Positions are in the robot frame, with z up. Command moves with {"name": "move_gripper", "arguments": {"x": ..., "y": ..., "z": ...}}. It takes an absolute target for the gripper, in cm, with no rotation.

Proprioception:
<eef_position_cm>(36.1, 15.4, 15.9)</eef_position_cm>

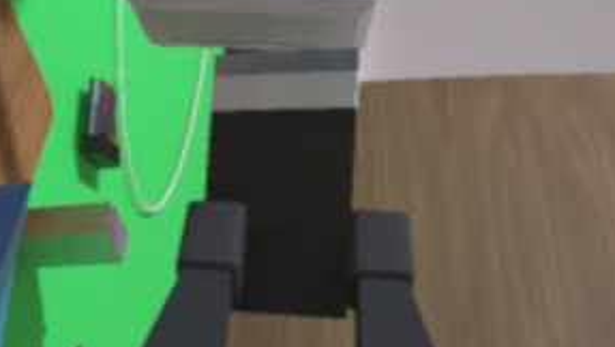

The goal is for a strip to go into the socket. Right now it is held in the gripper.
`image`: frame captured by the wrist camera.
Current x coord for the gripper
36.1 cm
